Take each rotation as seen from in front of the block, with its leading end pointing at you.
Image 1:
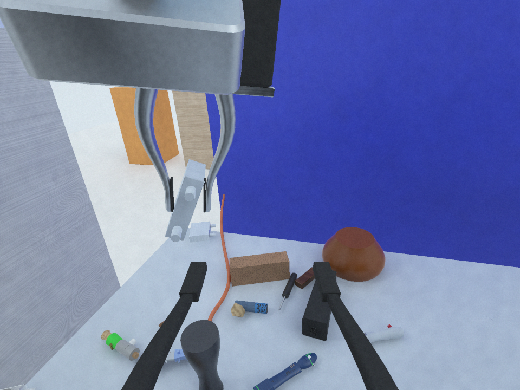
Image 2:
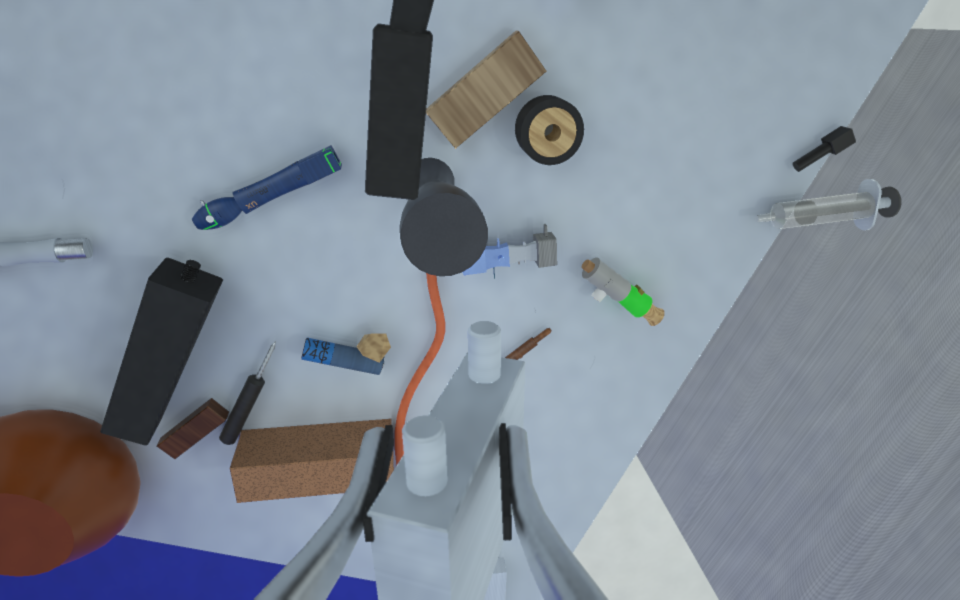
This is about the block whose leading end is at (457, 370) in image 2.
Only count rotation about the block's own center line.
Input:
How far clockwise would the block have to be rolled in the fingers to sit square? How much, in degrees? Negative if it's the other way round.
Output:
-17
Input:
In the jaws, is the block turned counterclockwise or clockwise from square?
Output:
clockwise
